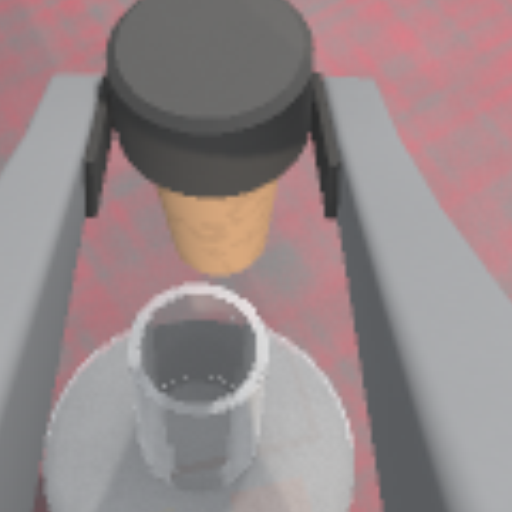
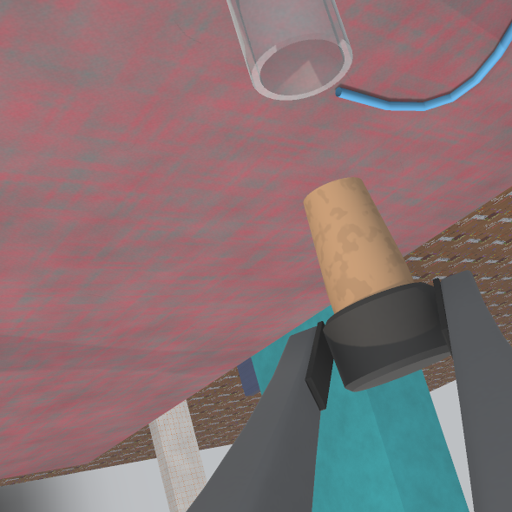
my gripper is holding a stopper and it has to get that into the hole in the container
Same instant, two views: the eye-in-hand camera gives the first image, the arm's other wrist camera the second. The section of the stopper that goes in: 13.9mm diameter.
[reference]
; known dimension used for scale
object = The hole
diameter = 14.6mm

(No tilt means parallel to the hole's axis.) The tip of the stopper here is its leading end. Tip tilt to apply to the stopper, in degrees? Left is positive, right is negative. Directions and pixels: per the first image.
+2°
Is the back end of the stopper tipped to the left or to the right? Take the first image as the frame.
left
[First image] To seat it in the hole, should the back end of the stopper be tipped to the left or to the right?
right
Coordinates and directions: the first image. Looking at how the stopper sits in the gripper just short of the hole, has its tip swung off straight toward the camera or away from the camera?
Its tip has swung 6° toward the camera.
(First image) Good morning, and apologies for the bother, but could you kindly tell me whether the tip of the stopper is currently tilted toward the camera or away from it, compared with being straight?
Toward
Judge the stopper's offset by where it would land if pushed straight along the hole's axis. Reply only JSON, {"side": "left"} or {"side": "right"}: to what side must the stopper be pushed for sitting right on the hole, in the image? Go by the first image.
{"side": "left"}
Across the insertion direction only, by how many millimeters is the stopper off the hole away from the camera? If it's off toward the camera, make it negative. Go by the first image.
+5.3 mm
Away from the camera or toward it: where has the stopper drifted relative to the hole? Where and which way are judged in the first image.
Away from it
